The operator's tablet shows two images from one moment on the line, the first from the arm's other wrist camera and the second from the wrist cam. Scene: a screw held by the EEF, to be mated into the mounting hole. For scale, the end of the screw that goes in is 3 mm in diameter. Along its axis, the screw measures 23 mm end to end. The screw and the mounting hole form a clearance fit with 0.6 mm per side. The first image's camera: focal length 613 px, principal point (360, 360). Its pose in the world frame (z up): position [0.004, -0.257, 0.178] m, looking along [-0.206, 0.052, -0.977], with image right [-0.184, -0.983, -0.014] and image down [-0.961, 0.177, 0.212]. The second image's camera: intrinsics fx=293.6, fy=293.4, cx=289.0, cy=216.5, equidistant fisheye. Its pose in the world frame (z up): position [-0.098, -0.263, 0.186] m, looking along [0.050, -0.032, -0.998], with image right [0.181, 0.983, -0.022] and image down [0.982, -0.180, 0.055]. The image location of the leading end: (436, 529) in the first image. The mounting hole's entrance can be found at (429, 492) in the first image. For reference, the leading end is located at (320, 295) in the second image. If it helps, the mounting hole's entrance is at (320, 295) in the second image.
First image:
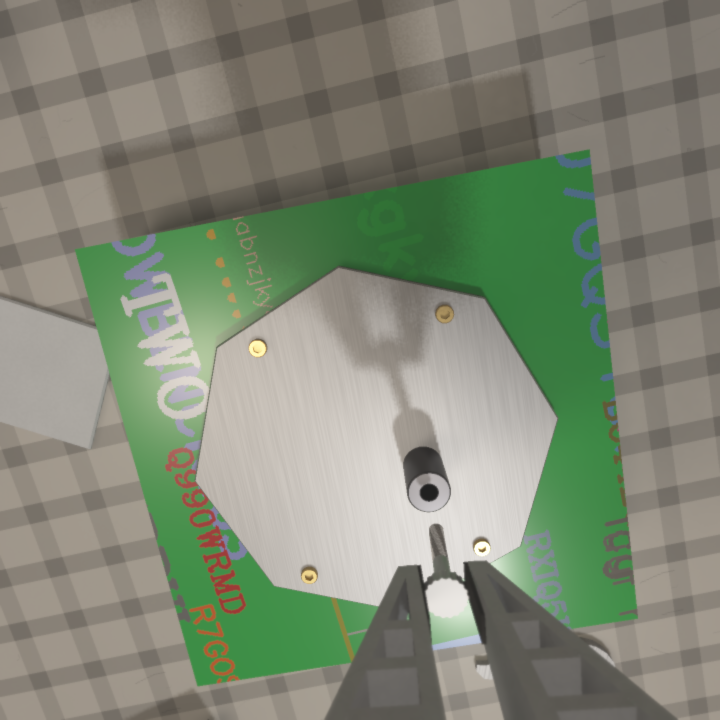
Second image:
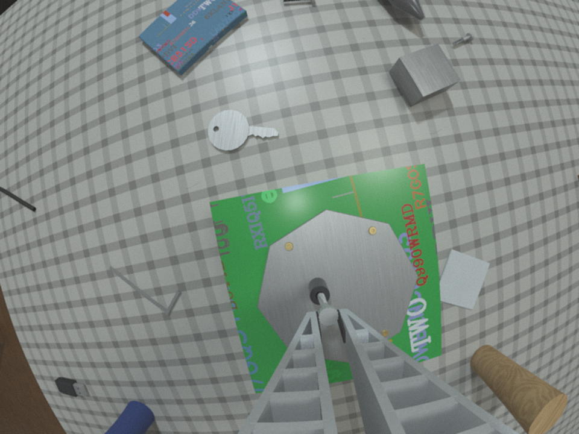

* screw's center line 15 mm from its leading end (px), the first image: (442, 570)
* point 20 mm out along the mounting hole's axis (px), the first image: (439, 539)
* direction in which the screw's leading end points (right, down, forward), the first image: [0.05, -0.21, 0.98]
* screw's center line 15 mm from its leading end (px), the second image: (325, 308)
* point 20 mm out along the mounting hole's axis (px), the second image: (323, 311)
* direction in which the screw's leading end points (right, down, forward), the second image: [-0.01, -0.06, 1.00]
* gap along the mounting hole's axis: 10.0 mm
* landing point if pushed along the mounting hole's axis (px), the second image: (319, 289)
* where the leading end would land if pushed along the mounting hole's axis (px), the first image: (430, 507)

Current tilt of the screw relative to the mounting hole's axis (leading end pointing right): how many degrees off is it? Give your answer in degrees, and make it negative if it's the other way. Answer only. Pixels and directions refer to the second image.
-2

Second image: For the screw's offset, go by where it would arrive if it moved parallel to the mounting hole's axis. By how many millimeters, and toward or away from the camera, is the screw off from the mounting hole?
3.4 mm toward the camera.

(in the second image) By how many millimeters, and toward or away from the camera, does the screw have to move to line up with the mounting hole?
3.4 mm away from the camera.

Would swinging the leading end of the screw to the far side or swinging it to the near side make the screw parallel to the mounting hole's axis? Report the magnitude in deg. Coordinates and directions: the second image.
1 deg to the far side

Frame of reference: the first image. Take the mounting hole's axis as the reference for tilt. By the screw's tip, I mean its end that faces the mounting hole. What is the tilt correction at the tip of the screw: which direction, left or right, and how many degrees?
Left, 2°

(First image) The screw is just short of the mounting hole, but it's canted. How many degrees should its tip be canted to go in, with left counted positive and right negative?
+2°
